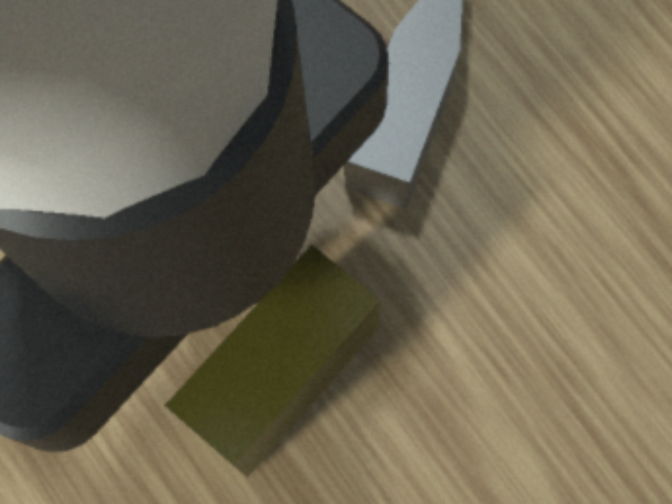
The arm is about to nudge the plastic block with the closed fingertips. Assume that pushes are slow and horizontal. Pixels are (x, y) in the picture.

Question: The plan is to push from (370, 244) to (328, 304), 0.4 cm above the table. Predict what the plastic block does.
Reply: It slides along with almost no turn.
